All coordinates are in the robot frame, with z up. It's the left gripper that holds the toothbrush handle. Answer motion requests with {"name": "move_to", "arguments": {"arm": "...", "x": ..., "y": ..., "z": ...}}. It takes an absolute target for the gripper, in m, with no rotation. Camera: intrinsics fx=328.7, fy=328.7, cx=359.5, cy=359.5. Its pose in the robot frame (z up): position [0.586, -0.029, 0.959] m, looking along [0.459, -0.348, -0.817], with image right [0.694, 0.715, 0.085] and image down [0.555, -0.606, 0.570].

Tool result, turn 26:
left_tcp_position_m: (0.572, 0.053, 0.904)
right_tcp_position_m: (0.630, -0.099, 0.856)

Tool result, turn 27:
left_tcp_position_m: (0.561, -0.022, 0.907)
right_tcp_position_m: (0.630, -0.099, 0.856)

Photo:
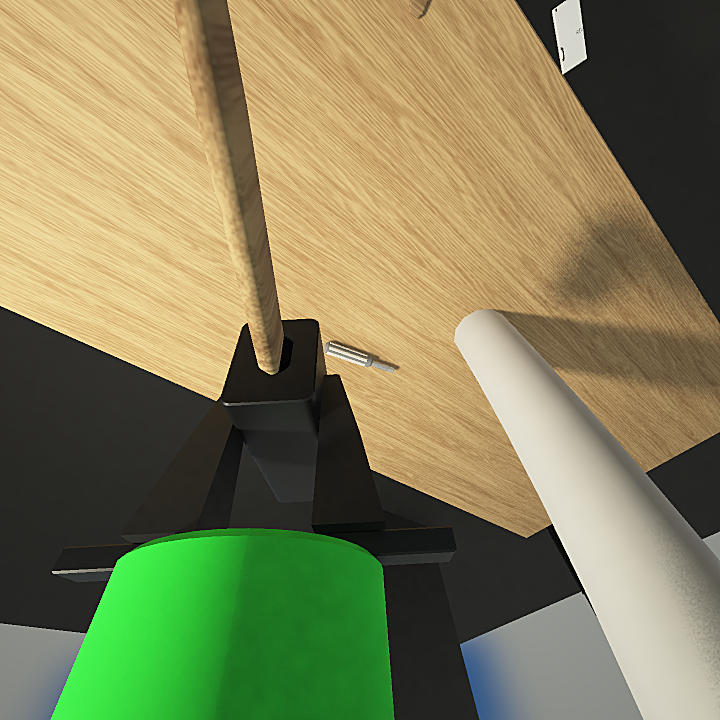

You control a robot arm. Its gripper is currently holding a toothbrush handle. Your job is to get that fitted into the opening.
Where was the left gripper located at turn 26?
(0.572, 0.053, 0.904)

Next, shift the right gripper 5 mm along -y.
{"name": "move_to", "arguments": {"arm": "right", "x": 0.630, "y": -0.104, "z": 0.856}}

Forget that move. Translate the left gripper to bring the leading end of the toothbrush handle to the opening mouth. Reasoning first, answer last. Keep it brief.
Now at (0.561, -0.022, 0.907)
Move by (0.008, -0.015, -0.030)
x: 0.561 + 0.008 = 0.569
y: -0.022 - 0.015 = -0.037
z: 0.907 - 0.030 = 0.877
So: {"name": "move_to", "arguments": {"arm": "left", "x": 0.569, "y": -0.037, "z": 0.877}}
